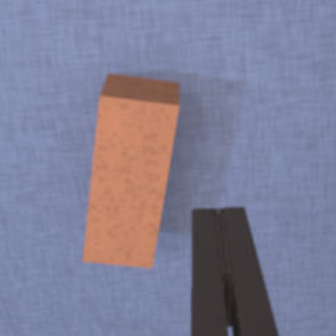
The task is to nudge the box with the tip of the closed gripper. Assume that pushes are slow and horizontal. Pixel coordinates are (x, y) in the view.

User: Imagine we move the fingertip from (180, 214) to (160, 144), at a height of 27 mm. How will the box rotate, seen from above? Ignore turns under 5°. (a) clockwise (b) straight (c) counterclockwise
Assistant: c
